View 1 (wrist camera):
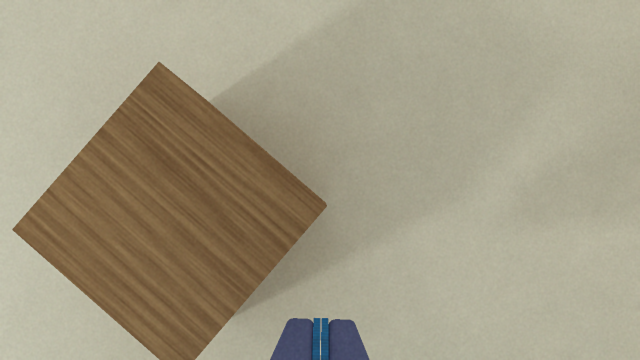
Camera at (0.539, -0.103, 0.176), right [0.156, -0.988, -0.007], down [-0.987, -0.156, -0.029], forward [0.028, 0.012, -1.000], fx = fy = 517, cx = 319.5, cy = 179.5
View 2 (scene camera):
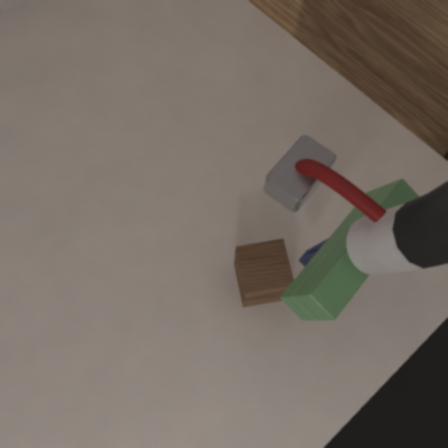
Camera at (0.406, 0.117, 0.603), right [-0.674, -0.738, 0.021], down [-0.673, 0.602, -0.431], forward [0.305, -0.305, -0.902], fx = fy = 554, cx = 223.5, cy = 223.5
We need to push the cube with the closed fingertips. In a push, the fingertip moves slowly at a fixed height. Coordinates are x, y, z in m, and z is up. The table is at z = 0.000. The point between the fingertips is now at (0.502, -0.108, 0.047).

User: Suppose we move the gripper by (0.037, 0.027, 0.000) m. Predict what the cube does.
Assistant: It slides, and turns counterclockwise by about 35° (seen from above).

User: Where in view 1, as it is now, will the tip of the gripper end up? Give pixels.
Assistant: (238, 177)

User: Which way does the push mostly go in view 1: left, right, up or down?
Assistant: up

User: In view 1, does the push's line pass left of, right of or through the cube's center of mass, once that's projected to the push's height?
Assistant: Right of it
